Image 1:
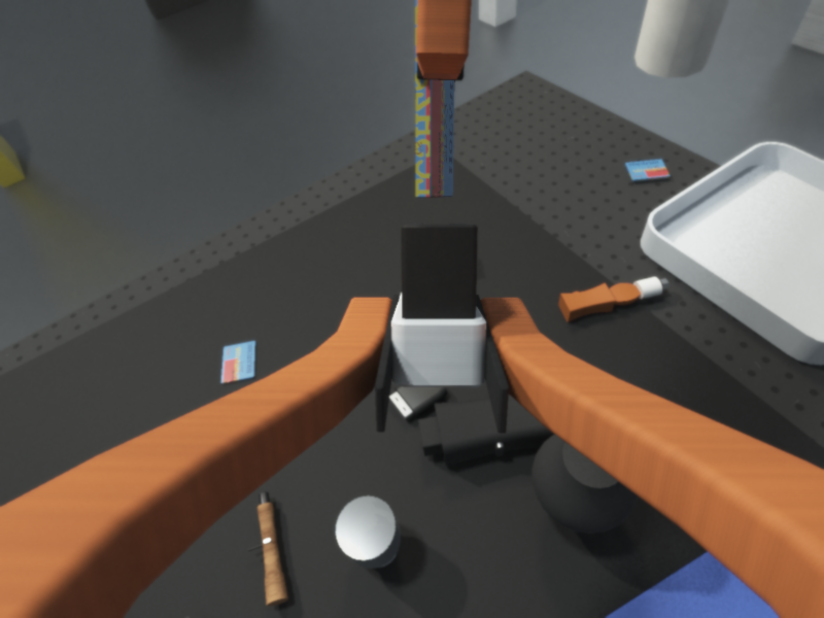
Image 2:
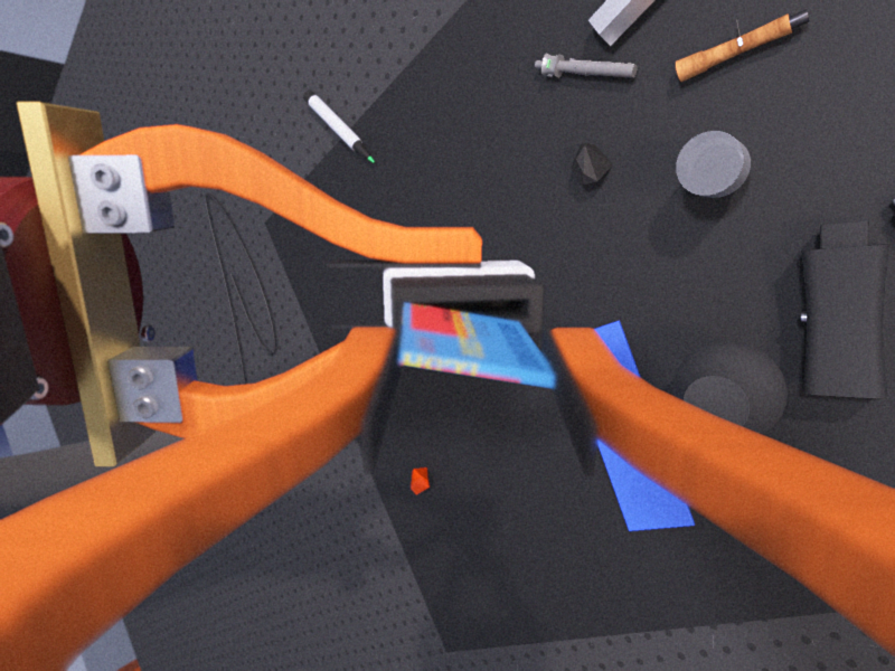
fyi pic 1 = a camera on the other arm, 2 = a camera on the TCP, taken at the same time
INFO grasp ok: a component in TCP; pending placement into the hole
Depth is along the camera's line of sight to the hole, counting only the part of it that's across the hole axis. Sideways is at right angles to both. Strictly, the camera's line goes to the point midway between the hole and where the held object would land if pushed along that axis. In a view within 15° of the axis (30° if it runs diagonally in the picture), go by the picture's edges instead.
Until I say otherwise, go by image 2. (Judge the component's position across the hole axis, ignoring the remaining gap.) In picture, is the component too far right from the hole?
No
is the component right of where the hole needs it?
no
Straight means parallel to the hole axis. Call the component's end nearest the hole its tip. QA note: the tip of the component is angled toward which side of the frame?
Right
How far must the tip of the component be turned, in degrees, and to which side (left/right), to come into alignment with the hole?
3 degrees, left
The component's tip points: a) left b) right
b
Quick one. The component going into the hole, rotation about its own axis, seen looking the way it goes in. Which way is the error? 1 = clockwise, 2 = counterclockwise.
1
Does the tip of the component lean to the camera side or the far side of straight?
It leans to the far side, by 2°.
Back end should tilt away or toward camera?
away
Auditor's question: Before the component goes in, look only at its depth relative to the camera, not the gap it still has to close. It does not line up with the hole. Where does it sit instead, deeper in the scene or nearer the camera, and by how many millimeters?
Nearer the camera, 1.2 mm
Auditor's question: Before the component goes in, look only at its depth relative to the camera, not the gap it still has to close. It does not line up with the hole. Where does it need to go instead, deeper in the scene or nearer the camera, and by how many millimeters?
Deeper in the scene, 1.2 mm
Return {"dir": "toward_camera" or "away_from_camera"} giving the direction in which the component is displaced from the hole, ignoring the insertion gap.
{"dir": "toward_camera"}
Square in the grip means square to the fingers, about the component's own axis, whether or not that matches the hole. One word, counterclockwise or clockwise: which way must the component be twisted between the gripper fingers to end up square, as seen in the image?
counterclockwise
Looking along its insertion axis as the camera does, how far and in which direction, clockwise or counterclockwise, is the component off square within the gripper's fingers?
It's 11° clockwise off square in the fingers.
